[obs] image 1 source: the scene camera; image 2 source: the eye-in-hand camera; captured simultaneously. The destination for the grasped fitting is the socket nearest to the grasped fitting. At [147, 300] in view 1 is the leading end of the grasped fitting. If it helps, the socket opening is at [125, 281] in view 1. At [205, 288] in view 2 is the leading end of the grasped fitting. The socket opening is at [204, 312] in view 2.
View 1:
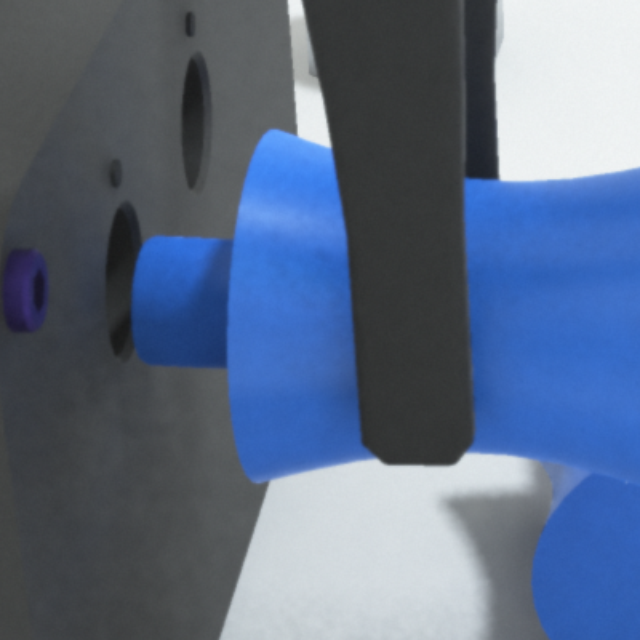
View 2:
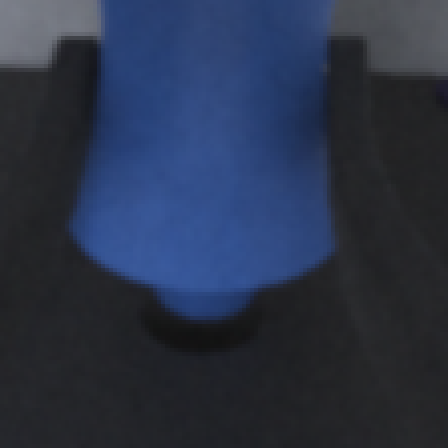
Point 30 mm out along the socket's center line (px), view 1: [537, 289]
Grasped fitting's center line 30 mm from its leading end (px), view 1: [558, 320]
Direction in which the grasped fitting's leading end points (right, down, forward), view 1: [-0.99, -0.05, 0.16]
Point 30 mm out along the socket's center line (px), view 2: [202, 25]
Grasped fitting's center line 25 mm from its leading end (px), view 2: [214, 50]
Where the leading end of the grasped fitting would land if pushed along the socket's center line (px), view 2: [205, 302]
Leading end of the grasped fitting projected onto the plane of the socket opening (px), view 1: [127, 299]
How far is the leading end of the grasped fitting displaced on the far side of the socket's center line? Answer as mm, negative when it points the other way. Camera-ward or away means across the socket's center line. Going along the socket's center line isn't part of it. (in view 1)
0.7
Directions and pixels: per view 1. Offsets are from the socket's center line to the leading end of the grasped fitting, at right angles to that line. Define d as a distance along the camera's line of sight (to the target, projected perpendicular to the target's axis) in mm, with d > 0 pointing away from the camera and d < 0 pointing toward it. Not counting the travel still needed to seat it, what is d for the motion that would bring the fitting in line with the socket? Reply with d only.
-0.7
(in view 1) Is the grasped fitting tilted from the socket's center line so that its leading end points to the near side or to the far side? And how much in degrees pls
Far side, 1 degree
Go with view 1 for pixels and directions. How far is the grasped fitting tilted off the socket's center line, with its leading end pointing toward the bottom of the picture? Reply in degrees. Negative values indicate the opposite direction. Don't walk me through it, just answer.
-2
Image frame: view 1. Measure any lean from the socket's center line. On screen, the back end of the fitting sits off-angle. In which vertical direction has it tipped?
Down
